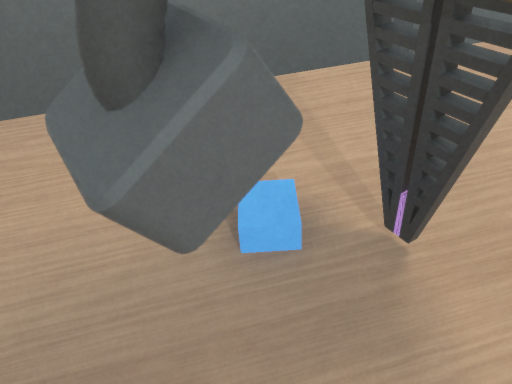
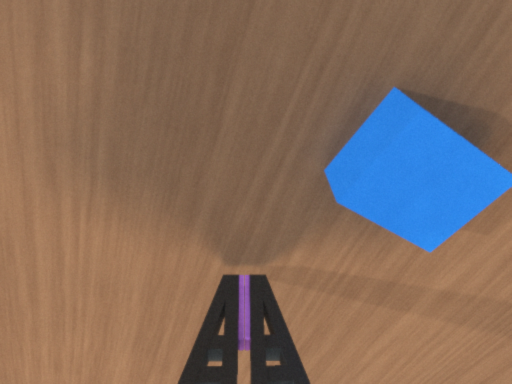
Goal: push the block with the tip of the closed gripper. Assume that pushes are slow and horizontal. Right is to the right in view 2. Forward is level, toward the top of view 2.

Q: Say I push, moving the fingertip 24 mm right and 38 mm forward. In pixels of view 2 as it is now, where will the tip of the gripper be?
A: (350, 161)

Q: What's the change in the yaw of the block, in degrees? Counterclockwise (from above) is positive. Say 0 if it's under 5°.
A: -28

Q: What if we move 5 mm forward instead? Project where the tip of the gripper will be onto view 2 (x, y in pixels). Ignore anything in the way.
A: (243, 267)

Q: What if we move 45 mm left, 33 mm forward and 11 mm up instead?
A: (11, 215)

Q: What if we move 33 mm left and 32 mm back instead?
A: (147, 347)

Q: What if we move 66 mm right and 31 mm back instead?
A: (439, 337)
